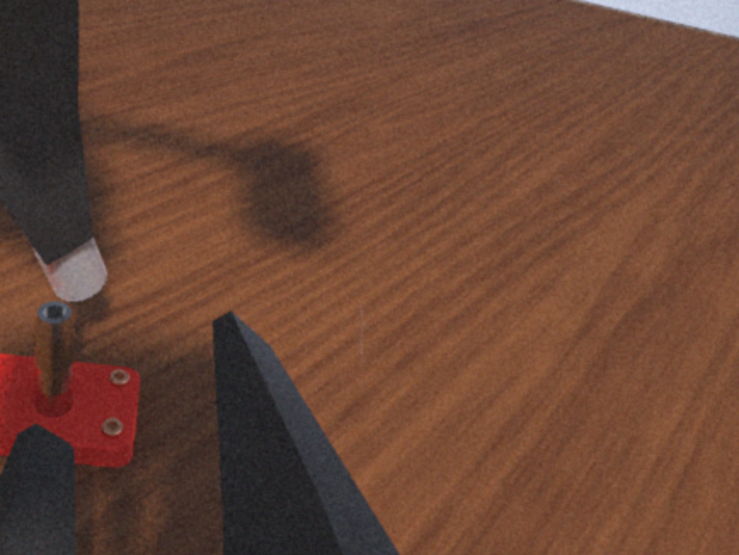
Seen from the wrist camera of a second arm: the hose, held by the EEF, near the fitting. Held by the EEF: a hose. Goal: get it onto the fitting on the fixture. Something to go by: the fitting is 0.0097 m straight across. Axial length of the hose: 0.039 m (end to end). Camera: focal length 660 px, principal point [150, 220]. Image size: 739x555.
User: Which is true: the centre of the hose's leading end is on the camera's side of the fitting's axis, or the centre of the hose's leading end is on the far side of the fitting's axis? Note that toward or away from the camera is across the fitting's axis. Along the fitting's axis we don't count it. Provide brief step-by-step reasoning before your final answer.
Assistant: Leading end at [80, 280], fitting at [54, 312]
Gap along the axis ≈ 7.0 mm
Pushed straight on, it lands at [79, 304]
Its miss has a component of 7.6 px away from the camera
Scale that way ≈ 2.88 px/mm
Offset = 7.6 / 2.88 = 2.6 mm
=> far side
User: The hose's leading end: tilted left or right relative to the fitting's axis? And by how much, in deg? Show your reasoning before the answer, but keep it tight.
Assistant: Leading end at [80, 280]
10 mm back along its center line: [66, 249]
If it were straight, that would be at [81, 243]
The difference has a component of 15.0 px left
At about 4.71 px/mm, that's 15.0 / 4.71 = 3.2 mm
Its rear end leans asin(3.2 / 10) = 19° that way, so its leading end points right
=> 19° right
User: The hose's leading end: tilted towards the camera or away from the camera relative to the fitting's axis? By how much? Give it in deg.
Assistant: 9° away
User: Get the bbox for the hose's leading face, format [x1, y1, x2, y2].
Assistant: [53, 259, 107, 302]
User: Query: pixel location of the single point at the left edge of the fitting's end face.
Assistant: [37, 311]
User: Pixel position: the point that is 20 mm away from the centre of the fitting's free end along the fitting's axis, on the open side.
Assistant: [55, 238]
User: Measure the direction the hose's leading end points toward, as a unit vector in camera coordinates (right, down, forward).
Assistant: [0.22, 0.71, 0.67]
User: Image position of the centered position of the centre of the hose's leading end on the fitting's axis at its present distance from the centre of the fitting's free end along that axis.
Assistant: [54, 287]
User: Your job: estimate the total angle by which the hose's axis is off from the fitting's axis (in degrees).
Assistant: 21
